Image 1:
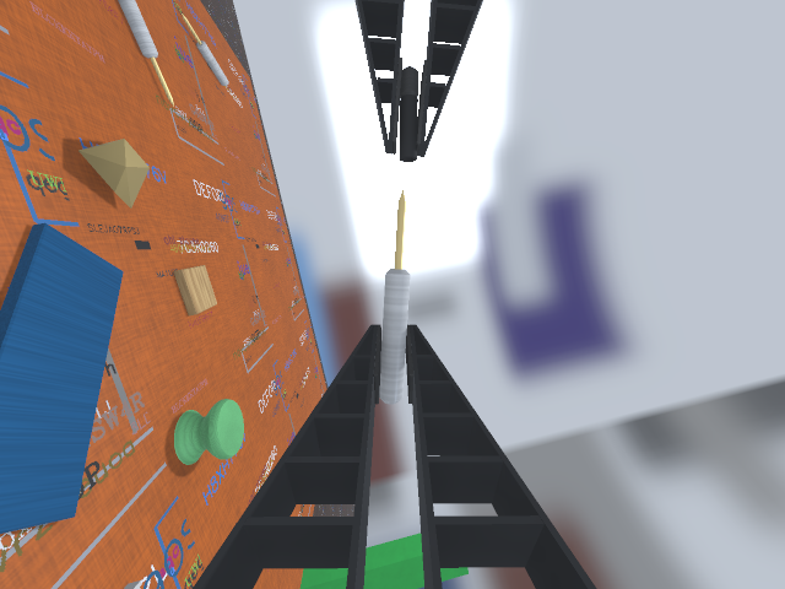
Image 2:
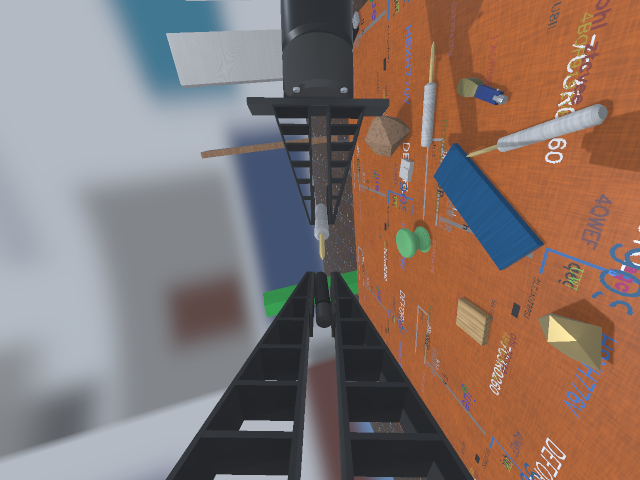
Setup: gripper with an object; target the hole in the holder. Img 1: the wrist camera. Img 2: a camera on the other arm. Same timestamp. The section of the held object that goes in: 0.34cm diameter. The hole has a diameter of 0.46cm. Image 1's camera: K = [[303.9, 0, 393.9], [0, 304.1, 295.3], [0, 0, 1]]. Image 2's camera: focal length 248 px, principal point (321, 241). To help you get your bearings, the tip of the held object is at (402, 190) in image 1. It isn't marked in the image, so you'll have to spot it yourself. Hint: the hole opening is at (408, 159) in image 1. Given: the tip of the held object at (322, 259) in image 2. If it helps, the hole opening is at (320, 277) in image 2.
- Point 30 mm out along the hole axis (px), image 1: (406, 232)
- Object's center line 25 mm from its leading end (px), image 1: (399, 251)
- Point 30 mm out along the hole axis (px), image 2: (317, 250)
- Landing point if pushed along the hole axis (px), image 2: (324, 272)
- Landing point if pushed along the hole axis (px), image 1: (403, 156)
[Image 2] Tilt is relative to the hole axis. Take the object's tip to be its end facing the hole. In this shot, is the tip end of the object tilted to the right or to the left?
It's tilted to the left.
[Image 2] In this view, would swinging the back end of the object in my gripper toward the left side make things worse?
No
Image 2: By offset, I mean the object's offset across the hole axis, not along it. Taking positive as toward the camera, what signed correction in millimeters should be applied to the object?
-3.0 mm
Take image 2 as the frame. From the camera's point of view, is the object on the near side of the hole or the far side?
The near side.
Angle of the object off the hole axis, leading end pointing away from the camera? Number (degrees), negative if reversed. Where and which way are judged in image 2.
0
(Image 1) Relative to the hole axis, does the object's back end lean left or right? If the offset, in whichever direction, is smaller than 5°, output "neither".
neither
